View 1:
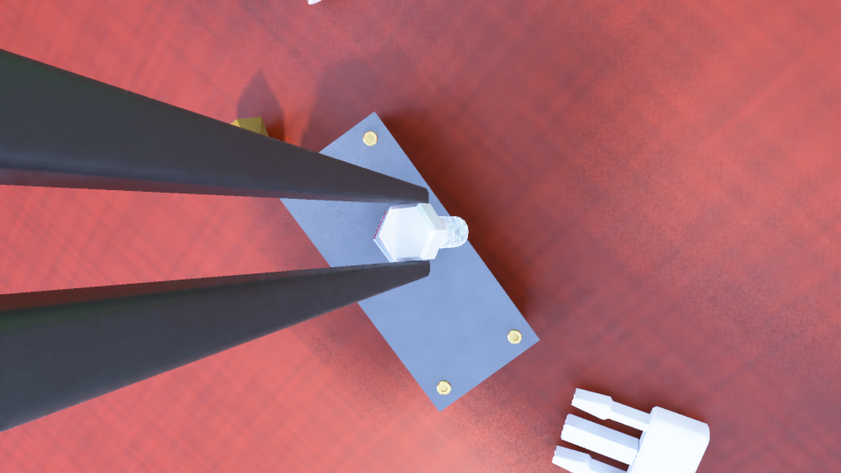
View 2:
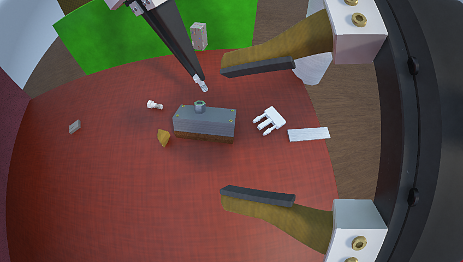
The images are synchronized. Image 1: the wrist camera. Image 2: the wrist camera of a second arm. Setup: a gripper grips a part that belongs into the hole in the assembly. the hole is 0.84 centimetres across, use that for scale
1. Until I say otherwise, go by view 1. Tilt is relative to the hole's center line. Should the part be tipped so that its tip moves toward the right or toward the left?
Its tip should move toward the left.
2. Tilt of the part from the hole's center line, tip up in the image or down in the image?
Down
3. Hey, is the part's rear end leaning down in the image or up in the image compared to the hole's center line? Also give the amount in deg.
Up, 4°
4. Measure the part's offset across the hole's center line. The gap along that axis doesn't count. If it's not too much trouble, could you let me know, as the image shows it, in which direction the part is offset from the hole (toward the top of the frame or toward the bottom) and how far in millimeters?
Toward the top of the frame, 2.3 mm
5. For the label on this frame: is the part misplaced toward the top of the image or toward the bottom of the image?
Top
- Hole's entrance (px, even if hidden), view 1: (403, 235)
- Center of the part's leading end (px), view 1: (454, 231)
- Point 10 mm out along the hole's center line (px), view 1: (403, 239)
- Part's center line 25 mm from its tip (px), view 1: (409, 232)
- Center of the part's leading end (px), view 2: (205, 90)
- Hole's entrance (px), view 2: (199, 102)
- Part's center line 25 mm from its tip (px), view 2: (197, 76)
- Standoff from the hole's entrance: 14.4 mm
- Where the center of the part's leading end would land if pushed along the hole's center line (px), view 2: (205, 99)
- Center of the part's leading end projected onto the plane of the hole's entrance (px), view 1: (450, 227)
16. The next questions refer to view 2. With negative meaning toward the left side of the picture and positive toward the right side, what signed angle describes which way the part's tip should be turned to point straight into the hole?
-24°
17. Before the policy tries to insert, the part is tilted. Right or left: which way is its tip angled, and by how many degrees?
Right, 24 degrees
